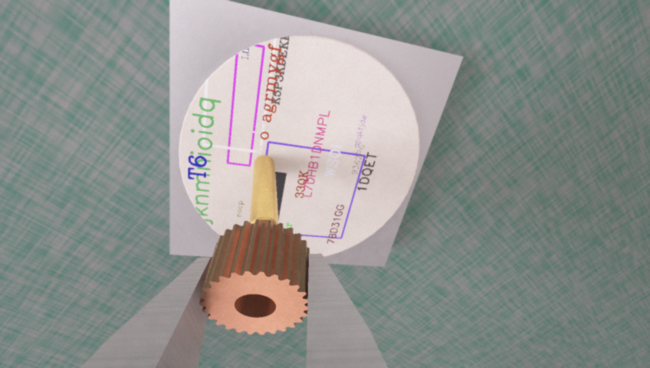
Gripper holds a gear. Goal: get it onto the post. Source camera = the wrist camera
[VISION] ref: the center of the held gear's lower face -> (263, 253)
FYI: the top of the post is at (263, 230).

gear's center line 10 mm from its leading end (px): (258, 286)
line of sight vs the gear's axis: 49 degrees
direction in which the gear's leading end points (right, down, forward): [-0.02, -0.59, 0.81]
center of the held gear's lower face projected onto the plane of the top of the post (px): (263, 230)

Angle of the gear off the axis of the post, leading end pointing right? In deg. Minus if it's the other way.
7

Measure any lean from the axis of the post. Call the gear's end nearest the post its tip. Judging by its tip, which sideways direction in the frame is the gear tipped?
Right

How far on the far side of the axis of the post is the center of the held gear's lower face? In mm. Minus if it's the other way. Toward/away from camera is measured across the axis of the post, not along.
0.1

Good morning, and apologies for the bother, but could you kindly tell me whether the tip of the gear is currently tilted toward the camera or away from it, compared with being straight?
Toward

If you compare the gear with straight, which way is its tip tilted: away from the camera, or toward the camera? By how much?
Toward the camera, 9 degrees
